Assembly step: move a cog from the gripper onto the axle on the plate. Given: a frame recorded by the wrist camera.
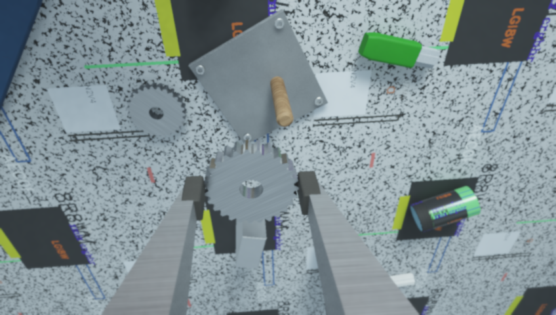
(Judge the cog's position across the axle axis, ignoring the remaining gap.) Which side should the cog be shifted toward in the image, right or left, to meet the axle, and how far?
Right, 19.9 mm
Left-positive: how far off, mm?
19.9 mm
